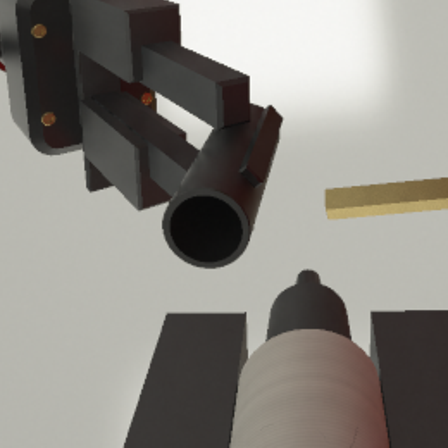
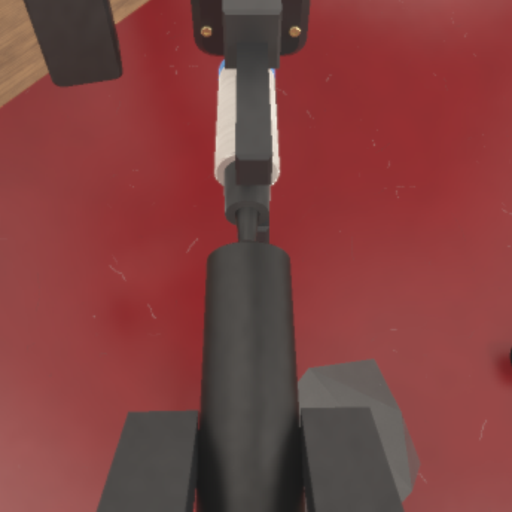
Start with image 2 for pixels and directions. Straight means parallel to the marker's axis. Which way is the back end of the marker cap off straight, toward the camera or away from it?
Away from the camera, by 4°.
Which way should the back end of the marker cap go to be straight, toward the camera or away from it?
Toward the camera, by 4°.
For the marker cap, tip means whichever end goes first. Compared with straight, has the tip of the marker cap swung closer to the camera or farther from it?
closer
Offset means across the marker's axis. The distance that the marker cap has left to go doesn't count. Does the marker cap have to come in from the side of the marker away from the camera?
No
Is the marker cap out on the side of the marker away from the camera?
No
